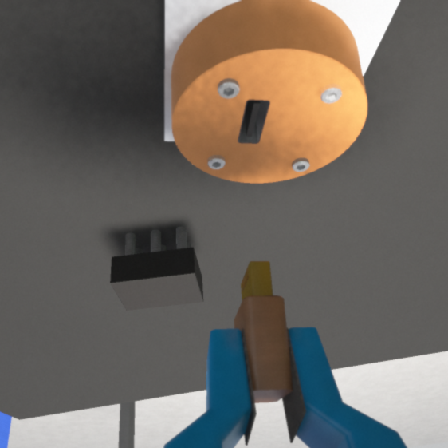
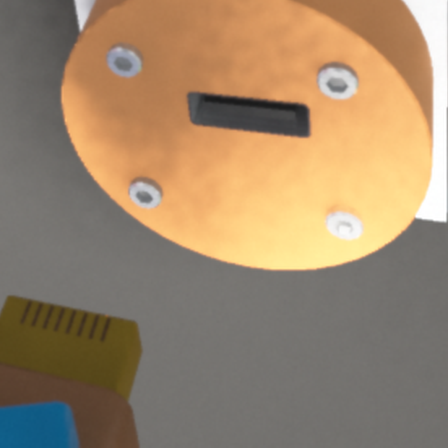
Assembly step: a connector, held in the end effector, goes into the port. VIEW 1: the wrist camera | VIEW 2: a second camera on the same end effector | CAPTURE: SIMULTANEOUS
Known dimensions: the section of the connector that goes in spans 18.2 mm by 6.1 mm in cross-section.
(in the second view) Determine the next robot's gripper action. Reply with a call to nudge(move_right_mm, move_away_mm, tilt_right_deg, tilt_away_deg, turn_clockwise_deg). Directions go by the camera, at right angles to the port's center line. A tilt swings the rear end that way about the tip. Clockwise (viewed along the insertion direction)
nudge(15.4, -5.2, 0, -1, 0)
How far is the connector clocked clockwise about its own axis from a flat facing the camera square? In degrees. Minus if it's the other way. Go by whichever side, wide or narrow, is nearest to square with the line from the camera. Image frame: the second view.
-21
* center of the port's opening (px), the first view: [253, 122]
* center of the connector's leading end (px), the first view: [254, 273]
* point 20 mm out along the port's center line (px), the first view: [257, 179]
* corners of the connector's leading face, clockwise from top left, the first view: [249, 260], [270, 260], [258, 284], [240, 284]
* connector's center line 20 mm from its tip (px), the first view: [259, 336]
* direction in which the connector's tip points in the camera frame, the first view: [-0.05, -0.94, 0.33]
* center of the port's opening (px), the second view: [248, 114]
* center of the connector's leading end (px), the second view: [74, 321]
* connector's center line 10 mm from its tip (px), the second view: [49, 390]
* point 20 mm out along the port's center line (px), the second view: [226, 209]
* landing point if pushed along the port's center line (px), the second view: [148, 105]
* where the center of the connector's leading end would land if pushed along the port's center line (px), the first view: [246, 156]
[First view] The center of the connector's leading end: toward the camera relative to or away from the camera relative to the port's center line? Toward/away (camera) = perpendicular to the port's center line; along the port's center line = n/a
away
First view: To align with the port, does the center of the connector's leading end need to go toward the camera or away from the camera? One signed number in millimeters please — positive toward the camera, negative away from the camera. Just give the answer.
16.0
